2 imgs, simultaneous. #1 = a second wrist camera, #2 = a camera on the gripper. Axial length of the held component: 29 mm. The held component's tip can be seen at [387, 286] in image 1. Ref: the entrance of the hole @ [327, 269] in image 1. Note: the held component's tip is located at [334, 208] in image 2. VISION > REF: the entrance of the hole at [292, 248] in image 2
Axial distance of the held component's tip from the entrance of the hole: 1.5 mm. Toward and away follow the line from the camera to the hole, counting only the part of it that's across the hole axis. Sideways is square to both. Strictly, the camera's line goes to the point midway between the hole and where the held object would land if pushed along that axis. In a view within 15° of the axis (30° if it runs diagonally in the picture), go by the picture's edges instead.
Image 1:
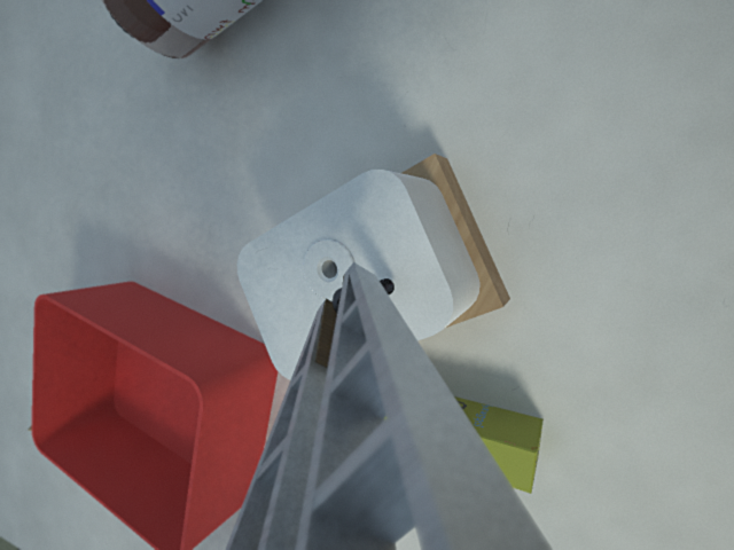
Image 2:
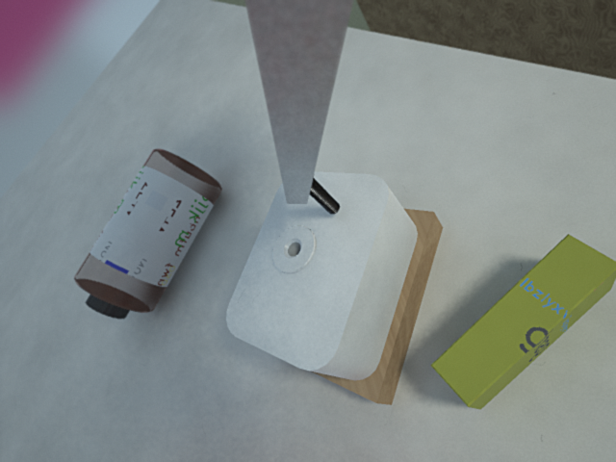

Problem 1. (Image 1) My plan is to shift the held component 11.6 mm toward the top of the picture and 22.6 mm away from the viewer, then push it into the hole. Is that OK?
Yes. It's already straight, so go ahead.
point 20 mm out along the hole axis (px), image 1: [295, 276]
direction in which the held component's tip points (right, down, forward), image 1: [0.45, -0.14, 0.88]
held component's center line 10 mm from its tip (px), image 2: [322, 197]
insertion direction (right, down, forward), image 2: [0.52, 0.41, 0.75]
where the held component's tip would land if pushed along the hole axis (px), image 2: [335, 210]
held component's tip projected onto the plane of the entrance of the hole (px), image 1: [388, 285]
